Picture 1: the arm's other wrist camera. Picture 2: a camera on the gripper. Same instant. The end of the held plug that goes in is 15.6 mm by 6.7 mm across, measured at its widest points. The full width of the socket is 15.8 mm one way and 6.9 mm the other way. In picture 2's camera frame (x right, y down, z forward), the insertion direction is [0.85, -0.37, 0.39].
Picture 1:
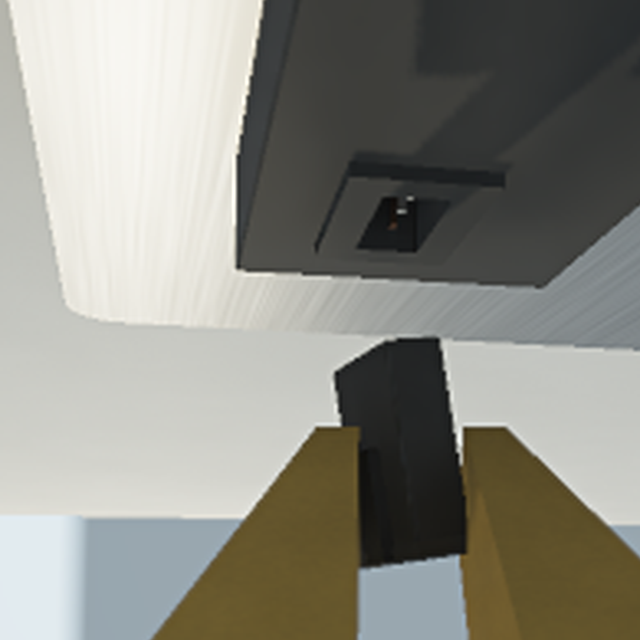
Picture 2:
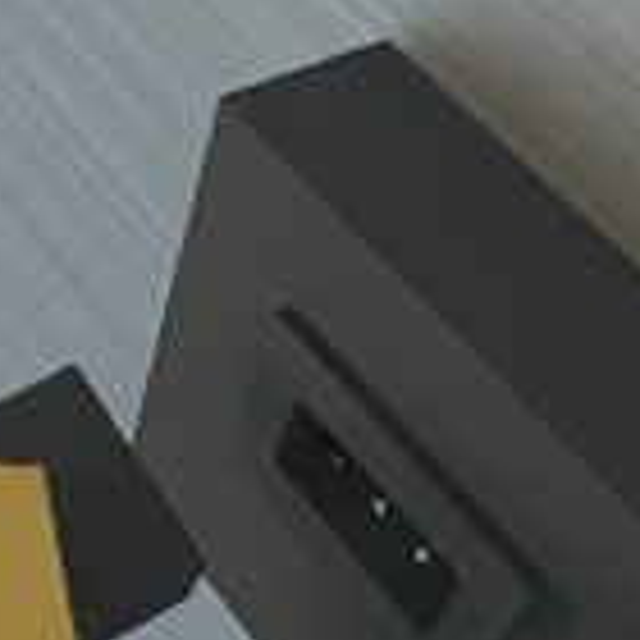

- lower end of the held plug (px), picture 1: (383, 354)
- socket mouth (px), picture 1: (401, 226)
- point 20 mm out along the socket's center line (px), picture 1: (401, 418)
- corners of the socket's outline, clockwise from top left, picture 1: (383, 195), (453, 200), (416, 253), (354, 249)
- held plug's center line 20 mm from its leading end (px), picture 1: (411, 534)
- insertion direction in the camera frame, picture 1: [0.00, -0.99, 0.10]
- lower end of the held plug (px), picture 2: (133, 479)
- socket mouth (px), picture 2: (360, 515)
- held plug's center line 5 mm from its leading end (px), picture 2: (65, 515)
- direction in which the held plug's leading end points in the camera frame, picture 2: [0.86, -0.44, 0.25]
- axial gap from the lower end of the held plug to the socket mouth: 11 mm
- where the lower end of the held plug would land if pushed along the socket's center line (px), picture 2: (273, 415)
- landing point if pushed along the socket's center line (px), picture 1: (383, 254)

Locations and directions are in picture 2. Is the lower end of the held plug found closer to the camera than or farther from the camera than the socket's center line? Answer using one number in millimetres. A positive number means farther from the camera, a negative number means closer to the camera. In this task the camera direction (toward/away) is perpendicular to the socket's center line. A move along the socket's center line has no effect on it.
4

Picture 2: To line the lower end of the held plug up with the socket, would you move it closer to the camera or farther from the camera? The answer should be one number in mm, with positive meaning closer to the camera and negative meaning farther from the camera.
4

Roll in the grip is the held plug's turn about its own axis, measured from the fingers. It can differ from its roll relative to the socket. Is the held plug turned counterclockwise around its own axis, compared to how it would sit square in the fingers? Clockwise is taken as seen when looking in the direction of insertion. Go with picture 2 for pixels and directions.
no

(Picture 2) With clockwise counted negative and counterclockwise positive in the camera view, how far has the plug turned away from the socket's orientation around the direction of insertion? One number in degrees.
-12°

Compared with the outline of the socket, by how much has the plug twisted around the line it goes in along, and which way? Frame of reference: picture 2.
Clockwise, 12°.

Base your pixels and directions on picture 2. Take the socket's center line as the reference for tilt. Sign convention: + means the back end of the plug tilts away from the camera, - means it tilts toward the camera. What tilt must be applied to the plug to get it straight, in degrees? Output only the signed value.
-9

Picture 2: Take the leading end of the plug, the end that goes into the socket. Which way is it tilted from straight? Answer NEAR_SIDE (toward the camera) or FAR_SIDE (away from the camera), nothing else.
NEAR_SIDE

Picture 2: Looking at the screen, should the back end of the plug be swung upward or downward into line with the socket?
upward

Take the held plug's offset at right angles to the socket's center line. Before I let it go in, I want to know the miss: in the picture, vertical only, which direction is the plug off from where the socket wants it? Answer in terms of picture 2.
Up

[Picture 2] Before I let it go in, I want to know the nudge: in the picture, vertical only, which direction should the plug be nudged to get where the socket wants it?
Down

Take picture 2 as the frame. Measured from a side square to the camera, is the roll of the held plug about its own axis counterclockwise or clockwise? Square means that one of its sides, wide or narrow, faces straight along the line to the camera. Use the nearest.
counterclockwise

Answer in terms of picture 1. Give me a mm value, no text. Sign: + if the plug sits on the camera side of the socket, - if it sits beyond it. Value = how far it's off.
-9
